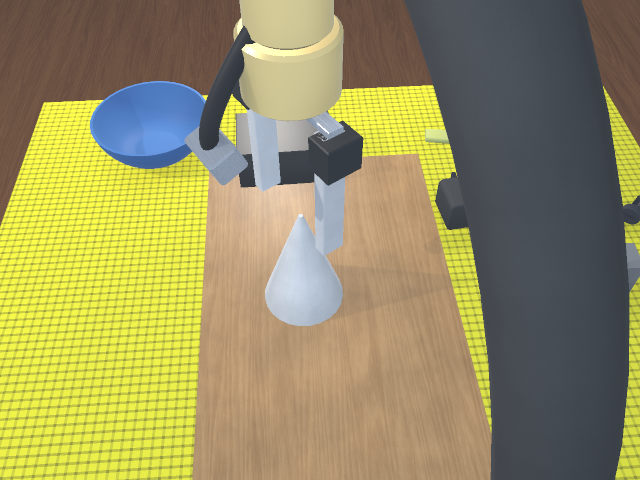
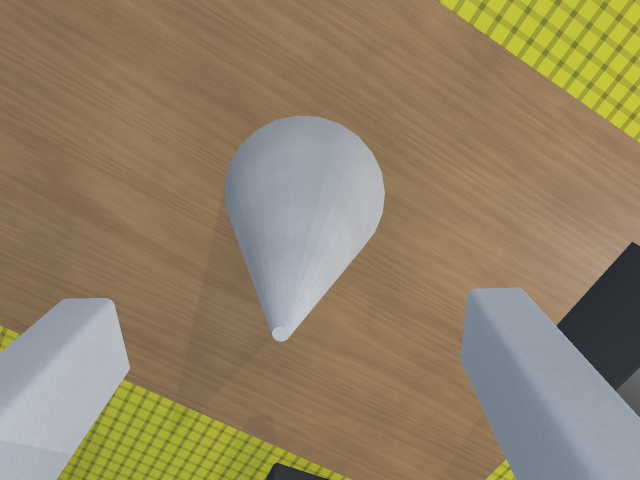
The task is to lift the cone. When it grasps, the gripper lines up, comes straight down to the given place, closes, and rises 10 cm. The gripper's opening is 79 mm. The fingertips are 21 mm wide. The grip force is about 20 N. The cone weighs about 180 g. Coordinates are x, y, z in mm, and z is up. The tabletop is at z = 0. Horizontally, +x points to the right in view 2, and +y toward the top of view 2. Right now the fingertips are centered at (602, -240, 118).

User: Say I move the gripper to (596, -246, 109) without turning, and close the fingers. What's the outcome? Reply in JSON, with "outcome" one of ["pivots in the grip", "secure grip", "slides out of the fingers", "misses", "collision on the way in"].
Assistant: {"outcome": "secure grip"}
